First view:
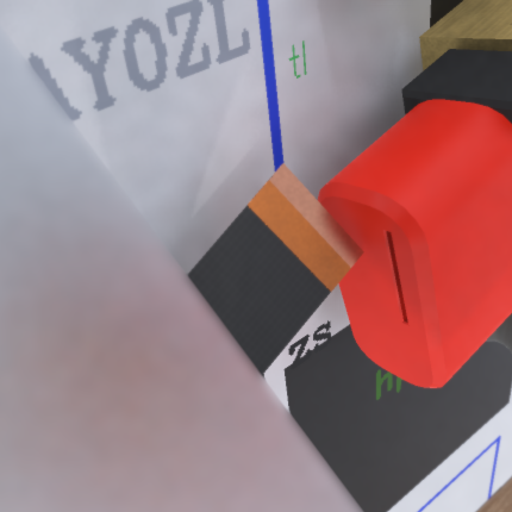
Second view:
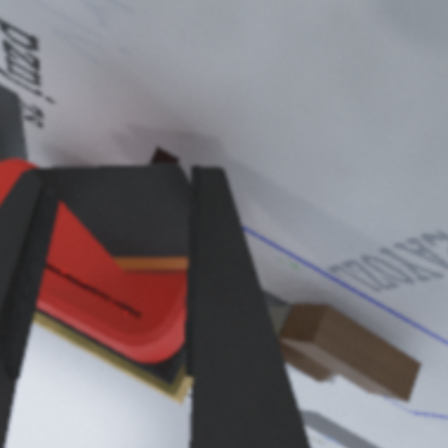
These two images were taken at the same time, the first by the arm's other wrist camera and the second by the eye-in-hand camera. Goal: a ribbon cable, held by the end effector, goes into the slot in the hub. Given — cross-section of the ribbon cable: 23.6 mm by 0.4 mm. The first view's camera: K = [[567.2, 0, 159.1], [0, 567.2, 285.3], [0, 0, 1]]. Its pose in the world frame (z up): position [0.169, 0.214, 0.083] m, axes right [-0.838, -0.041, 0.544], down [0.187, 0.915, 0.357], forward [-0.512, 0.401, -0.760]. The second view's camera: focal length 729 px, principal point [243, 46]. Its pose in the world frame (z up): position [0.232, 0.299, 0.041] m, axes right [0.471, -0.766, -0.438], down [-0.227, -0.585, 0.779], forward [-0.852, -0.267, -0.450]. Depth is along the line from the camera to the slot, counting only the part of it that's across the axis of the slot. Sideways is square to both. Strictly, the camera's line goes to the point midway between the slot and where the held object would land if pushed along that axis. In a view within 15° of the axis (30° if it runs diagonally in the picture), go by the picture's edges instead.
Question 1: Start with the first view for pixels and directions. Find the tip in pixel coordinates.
[324, 209]
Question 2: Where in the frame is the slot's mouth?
[396, 280]
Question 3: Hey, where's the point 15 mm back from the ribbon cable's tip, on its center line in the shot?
[272, 270]
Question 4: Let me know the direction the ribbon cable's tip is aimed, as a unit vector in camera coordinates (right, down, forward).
[0.65, -0.75, 0.09]
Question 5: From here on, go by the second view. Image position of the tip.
[182, 273]
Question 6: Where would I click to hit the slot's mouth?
[90, 288]
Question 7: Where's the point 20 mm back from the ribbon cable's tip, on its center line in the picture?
[156, 238]
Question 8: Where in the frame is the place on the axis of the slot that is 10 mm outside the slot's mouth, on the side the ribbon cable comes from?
[81, 278]
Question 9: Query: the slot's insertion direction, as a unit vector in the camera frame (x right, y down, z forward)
[-0.02, 0.49, 0.87]
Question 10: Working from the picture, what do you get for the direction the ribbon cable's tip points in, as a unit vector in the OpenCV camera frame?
[0.17, 0.57, 0.80]
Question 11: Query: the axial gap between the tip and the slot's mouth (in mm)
3 mm
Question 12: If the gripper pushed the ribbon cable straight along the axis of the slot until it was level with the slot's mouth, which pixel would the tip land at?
[182, 276]
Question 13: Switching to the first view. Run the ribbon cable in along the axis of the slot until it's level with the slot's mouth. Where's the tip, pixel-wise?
[335, 199]
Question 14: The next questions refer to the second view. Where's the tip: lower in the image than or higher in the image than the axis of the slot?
Higher
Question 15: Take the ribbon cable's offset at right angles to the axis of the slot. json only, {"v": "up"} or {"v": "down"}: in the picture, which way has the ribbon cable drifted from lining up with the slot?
{"v": "up"}
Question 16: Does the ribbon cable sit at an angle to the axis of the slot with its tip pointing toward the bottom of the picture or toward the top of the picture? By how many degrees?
Down, 6°
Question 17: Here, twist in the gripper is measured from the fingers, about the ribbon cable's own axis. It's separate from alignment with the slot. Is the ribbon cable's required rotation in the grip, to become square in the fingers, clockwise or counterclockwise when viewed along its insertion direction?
Counterclockwise
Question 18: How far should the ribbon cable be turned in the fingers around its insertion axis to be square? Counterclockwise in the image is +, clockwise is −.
4°
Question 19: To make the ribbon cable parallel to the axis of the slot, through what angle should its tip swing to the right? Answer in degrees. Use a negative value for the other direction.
-11
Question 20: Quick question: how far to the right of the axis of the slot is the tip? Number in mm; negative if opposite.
+19
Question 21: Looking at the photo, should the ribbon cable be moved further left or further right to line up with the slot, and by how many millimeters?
Further left, 19 mm
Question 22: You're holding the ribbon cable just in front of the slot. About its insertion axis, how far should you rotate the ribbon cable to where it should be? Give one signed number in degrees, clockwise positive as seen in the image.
+23°
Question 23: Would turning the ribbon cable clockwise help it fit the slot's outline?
Yes.
